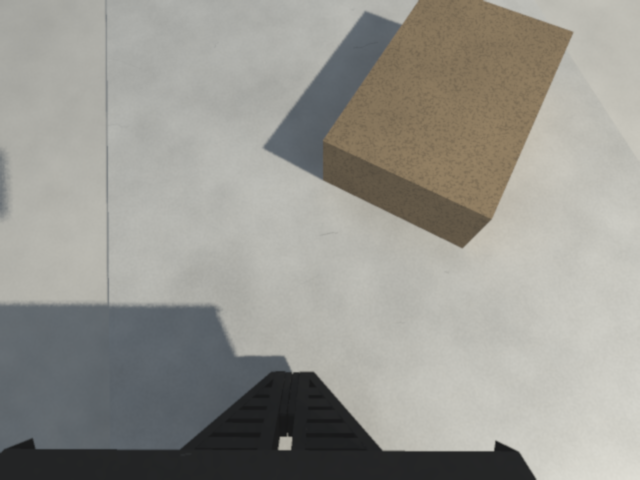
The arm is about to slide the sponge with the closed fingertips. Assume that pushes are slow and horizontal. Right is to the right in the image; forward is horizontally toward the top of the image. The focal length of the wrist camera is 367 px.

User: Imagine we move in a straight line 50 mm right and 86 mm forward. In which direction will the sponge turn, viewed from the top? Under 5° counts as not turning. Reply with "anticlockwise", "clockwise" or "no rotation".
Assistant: no rotation
